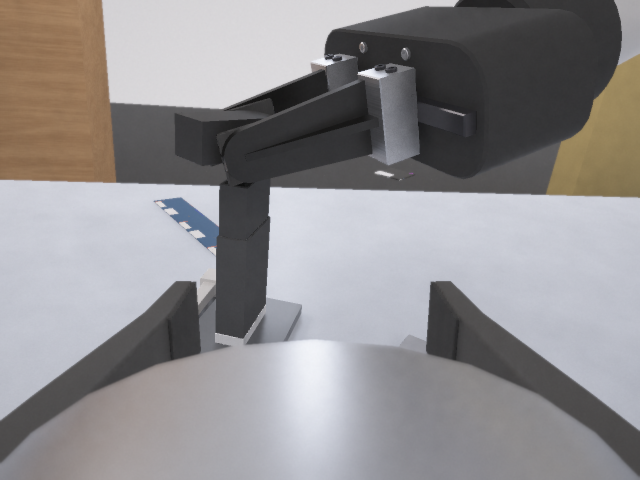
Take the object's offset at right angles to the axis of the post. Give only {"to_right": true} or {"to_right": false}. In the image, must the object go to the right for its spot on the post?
{"to_right": true}

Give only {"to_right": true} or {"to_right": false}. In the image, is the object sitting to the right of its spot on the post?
{"to_right": false}

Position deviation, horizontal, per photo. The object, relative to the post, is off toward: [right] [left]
Left

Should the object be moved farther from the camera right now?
Yes
